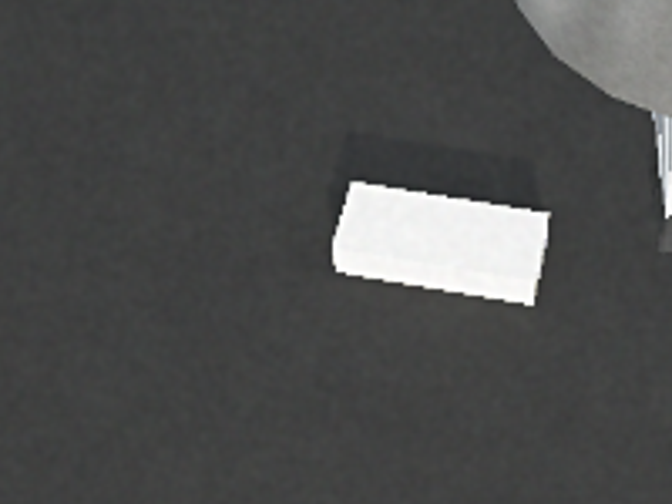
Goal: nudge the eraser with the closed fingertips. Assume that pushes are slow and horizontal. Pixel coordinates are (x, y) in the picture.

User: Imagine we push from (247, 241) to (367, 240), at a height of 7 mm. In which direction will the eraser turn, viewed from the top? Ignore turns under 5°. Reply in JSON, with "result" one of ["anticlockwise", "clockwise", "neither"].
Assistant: {"result": "neither"}

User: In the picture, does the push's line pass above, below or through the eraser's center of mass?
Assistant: Through it

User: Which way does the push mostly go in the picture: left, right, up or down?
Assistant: right
